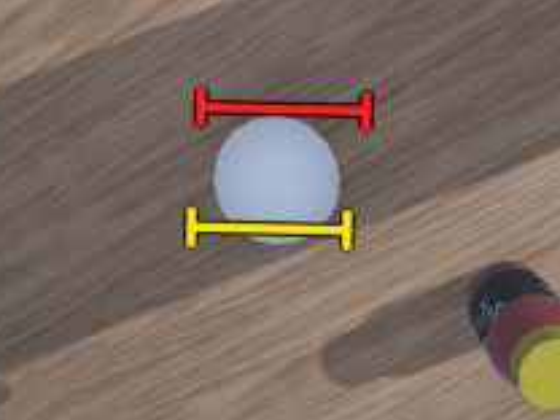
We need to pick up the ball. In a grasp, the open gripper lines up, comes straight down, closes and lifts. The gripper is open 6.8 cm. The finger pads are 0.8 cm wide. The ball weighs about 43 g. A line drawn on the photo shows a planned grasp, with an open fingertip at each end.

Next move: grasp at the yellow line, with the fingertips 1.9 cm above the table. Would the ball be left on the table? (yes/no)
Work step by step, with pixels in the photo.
Open fingertips: [191, 226] and [346, 230]
Way in: clear.
The fingers overlap it by 2.6 cm from their tips.
They meet a corner or a slope.
That's too steep for friction to hold.
Answer: yes
